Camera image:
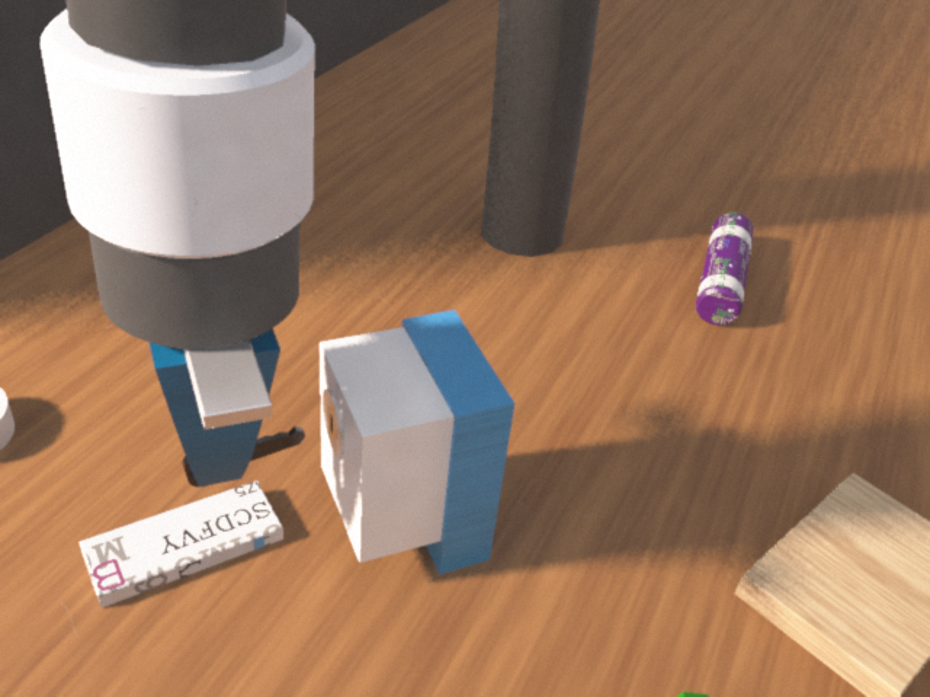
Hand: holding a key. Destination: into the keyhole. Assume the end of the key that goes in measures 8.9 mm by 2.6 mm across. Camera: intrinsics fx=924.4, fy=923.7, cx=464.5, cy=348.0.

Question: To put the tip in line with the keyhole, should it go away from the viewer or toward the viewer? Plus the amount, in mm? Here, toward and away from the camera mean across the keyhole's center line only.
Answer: Unclear from this view: probably between 5 mm toward and 8 mm away. A closer look or another angle would help.

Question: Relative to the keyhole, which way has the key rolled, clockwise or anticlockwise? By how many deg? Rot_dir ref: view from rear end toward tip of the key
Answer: Can't tell exactly from this view: somewhere between 27° clockwise and 4° anticlockwise. I'd look again from closer, or from another side.

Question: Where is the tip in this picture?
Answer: [304, 432]

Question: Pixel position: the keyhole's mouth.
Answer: [331, 423]

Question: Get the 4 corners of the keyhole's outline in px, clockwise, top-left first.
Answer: [330, 412], [332, 417], [332, 434], [330, 429]

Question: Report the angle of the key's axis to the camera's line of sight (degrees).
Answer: 83

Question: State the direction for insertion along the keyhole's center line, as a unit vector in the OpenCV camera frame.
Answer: [0.92, -0.18, 0.35]

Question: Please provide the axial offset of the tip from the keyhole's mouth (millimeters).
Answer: 12

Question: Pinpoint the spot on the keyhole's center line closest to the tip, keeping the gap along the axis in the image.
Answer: [303, 429]

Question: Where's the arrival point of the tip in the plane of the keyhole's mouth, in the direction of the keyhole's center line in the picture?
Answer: [332, 426]

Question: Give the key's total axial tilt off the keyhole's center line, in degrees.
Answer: 8
